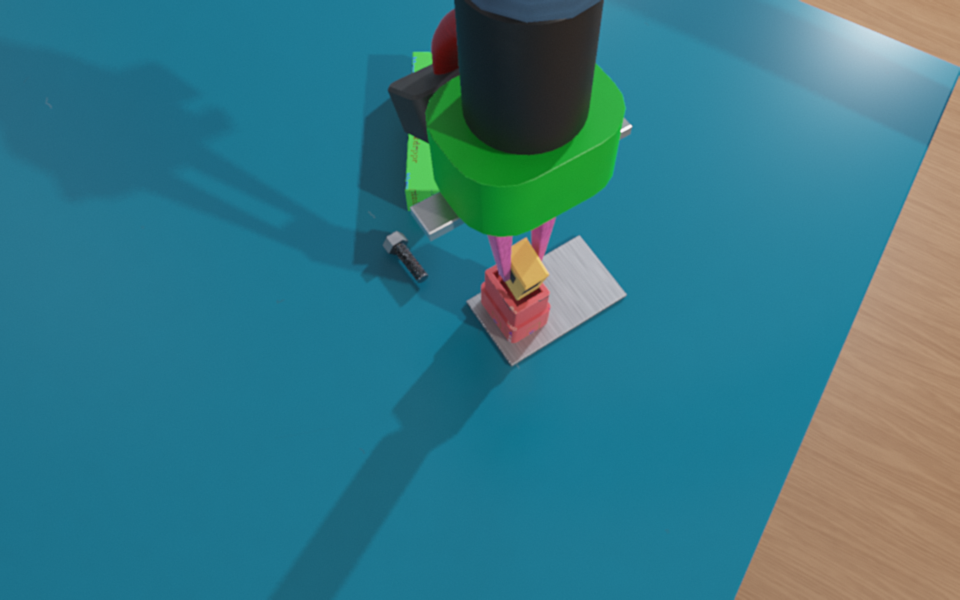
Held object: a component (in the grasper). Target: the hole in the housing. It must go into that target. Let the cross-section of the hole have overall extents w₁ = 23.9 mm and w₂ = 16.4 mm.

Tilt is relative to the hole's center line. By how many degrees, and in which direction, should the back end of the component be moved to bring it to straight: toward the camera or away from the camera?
19°, away from the camera
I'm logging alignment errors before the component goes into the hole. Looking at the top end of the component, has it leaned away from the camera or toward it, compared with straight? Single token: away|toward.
toward
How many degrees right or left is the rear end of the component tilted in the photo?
4° right.
